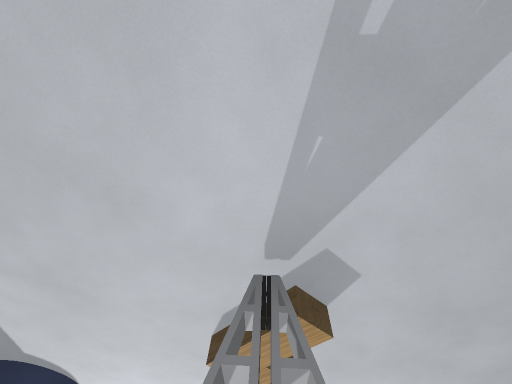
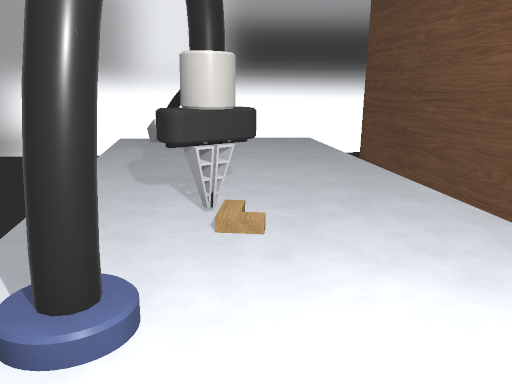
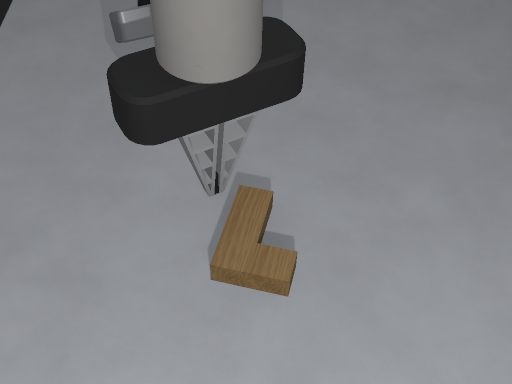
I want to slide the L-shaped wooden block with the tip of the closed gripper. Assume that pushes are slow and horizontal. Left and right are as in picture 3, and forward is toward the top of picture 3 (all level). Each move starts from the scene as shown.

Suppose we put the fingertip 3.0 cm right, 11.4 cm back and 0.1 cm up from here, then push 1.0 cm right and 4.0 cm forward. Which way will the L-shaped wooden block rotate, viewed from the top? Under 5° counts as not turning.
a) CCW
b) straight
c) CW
a

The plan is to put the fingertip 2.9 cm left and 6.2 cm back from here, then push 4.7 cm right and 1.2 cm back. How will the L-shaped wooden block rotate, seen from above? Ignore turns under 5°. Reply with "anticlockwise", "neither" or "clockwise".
anticlockwise

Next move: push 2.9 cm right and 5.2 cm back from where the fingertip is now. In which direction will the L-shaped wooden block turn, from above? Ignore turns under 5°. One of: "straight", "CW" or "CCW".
CW

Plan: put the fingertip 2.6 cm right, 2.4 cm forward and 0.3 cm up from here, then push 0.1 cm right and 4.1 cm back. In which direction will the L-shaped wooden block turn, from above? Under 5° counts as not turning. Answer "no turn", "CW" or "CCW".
no turn

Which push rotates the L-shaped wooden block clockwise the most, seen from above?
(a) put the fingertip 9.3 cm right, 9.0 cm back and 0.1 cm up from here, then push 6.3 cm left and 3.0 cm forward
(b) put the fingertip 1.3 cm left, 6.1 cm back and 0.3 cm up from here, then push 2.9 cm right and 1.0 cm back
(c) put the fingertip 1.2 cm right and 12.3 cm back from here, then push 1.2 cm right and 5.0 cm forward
(a)

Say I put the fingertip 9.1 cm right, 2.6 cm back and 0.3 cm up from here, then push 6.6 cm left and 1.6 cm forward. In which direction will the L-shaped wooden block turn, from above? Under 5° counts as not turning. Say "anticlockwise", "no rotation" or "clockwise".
anticlockwise
